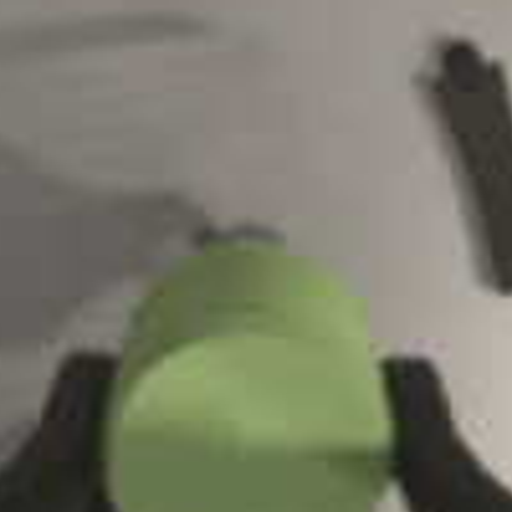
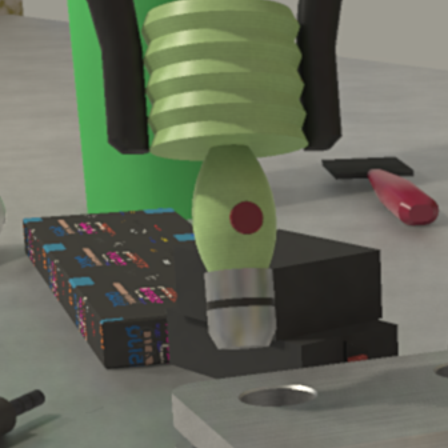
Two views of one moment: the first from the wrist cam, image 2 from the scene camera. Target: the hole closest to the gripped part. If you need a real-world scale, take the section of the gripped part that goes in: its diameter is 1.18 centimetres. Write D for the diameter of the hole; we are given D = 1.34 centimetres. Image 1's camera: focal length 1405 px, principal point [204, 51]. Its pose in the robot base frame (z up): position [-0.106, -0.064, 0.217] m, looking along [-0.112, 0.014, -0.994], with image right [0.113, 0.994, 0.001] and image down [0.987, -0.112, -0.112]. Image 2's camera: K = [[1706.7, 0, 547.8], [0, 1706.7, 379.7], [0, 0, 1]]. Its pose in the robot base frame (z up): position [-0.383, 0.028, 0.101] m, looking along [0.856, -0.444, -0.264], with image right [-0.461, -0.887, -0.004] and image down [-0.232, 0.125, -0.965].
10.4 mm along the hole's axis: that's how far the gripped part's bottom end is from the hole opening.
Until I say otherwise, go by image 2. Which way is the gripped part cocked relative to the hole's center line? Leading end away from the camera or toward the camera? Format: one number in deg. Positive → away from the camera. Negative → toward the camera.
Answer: -17

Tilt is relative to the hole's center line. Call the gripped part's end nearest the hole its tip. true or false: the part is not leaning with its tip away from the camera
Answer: true

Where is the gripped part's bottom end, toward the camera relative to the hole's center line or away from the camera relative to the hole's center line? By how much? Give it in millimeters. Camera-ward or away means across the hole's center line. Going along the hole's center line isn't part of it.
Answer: toward, 4 mm

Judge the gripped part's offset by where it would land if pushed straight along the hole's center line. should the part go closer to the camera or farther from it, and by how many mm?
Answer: farther from the camera, 4 mm

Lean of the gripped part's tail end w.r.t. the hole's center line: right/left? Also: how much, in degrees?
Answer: left, 1°
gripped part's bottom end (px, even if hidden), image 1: [248, 256]
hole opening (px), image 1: [201, 278]
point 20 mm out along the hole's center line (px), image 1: [201, 285]
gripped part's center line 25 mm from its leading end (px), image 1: [247, 327]
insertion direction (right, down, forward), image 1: [0.00, 0.11, 0.99]
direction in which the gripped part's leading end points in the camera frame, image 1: [0.03, -0.18, 0.98]
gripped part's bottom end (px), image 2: [243, 347]
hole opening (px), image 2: [277, 395]
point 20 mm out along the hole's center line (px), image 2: [272, 287]
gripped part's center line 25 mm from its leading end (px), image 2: [233, 206]
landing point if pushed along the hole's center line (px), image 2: [246, 404]
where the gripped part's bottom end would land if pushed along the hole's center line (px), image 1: [246, 254]

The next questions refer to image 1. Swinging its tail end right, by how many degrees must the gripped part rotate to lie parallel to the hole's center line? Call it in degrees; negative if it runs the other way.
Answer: +2

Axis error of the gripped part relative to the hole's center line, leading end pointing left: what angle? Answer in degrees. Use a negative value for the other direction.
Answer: -2
